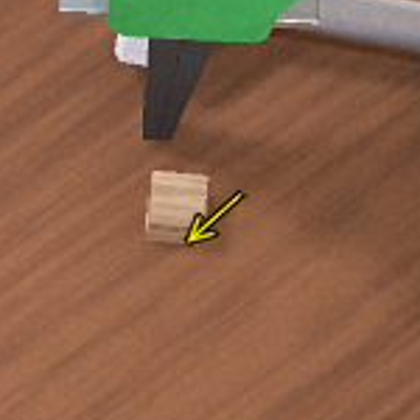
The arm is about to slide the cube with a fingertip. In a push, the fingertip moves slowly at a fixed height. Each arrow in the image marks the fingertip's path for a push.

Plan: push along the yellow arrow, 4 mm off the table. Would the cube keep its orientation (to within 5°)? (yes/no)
no
